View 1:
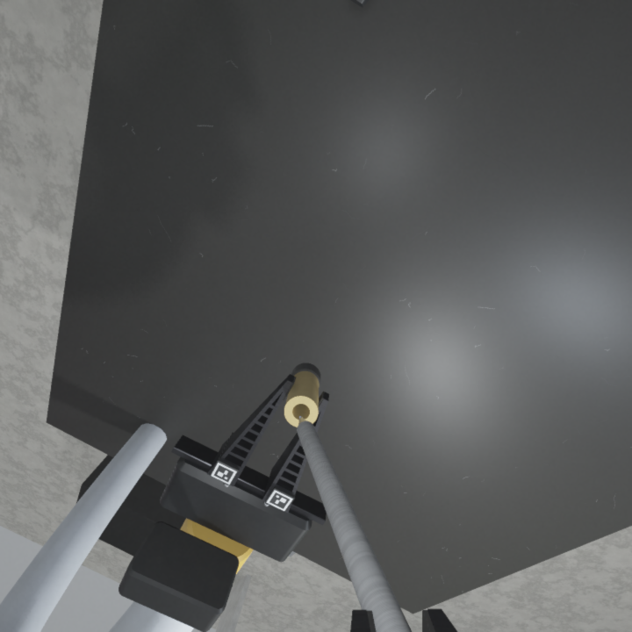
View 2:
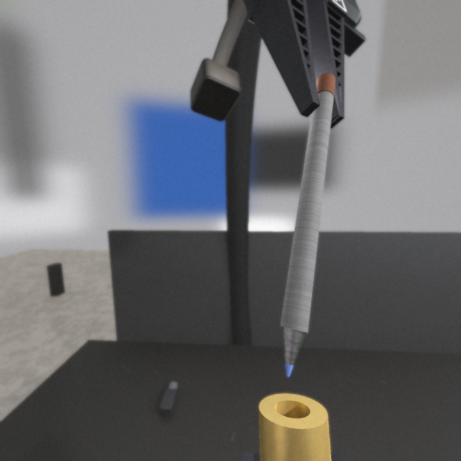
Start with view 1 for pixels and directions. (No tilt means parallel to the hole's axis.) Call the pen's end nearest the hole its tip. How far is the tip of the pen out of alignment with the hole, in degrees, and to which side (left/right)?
15 degrees, left
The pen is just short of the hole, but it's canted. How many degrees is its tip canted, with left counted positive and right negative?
+15°
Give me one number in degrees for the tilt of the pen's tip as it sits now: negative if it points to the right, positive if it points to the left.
+15°
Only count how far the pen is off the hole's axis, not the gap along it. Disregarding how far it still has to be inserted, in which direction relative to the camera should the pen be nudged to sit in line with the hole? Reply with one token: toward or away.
away
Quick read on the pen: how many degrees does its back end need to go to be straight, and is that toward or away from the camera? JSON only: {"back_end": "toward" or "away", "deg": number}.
{"back_end": "away", "deg": 3}
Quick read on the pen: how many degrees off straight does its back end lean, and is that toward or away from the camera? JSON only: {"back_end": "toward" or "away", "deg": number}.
{"back_end": "toward", "deg": 3}
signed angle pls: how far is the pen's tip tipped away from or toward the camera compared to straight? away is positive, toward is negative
+3°
